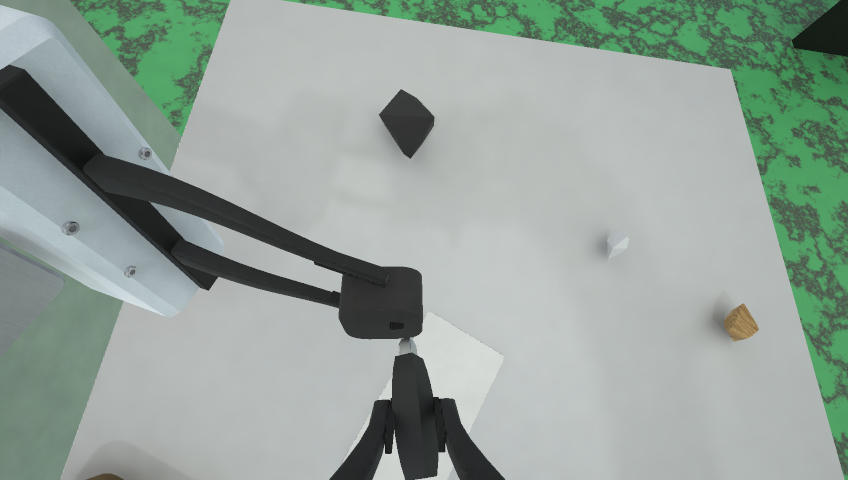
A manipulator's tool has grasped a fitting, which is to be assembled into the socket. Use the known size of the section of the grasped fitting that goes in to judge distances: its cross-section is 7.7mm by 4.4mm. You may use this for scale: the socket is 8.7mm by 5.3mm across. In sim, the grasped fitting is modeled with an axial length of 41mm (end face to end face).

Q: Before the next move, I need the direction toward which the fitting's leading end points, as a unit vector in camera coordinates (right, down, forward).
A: [-0.12, -0.84, 0.53]
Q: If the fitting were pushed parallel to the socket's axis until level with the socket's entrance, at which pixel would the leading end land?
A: [407, 323]
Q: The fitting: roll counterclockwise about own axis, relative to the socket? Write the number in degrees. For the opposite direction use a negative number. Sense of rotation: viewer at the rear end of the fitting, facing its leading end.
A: 22
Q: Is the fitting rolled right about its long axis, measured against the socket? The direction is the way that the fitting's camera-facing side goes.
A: no
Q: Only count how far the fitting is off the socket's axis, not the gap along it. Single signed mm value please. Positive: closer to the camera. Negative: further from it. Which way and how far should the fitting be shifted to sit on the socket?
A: -2.4
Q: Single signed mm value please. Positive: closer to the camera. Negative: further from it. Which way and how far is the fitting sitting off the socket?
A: 2.4
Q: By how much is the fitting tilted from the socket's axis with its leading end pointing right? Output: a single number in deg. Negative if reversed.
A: -6
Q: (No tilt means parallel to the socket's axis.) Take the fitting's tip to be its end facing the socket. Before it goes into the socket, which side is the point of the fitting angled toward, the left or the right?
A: It's angled toward the left.
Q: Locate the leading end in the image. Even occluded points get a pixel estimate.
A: [407, 340]
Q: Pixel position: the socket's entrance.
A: [396, 325]
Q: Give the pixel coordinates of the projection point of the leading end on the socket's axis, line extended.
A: [396, 342]
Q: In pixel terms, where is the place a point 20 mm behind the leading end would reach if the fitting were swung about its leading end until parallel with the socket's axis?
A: [407, 402]
